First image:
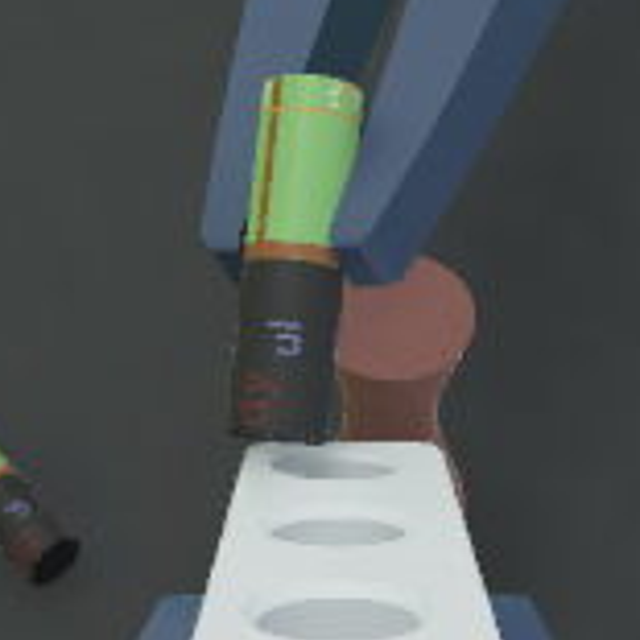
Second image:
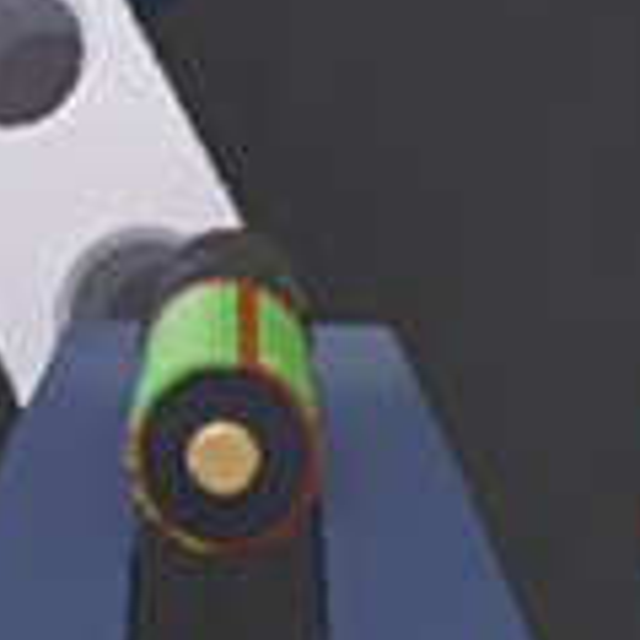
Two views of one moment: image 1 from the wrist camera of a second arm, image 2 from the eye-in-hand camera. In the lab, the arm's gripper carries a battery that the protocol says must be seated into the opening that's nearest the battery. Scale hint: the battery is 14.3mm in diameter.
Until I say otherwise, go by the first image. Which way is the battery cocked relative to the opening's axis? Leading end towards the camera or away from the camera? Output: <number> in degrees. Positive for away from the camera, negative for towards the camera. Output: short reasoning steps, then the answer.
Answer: If it were straight, the battery would be seen about 78° from end-on
It's seen about 93° from end-on
Its back end leans 93 - 78 = 15° away from the camera, so its leading end points towards the camera
Answer: -15

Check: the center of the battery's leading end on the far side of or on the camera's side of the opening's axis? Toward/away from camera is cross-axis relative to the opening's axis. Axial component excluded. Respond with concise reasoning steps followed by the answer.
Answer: Leading end at (276, 439), opening at (338, 463)
Gap along the axis ≈ 2.7 mm
Pushed straight in, it lands at (276, 459)
Its miss has a component of 4.5 px away from the camera
Scale that way ≈ 1.65 px/mm
Offset = 4.5 / 1.65 = 2.7 mm
Answer: far side

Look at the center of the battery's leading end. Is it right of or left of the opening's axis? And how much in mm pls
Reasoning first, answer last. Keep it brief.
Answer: Leading end at (276, 439), opening at (338, 463)
Gap along the axis ≈ 2.7 mm
Pushed straight in, it lands at (276, 459)
Its miss has a component of 62.3 px left
Scale that way ≈ 7.42 px/mm
Offset = 62.3 / 7.42 = 8.4 mm
Answer: 8.4 mm left

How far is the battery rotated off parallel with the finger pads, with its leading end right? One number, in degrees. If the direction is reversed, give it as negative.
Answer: -1

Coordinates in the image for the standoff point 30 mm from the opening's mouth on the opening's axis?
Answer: (338, 240)

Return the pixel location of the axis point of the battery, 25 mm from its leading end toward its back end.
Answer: (295, 258)

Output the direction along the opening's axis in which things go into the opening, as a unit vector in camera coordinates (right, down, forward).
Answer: [0.00, 1.00, 0.02]

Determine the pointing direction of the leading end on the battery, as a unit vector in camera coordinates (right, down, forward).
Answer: [-0.10, 0.96, -0.25]

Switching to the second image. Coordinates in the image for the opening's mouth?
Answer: (144, 320)

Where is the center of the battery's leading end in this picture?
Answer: (229, 300)

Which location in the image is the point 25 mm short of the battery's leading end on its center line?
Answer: (227, 366)

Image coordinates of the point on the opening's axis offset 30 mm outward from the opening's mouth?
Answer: (112, 300)

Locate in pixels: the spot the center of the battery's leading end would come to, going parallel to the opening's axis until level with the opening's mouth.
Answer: (231, 301)

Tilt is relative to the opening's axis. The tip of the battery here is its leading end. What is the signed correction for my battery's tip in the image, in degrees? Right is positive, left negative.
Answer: 2°
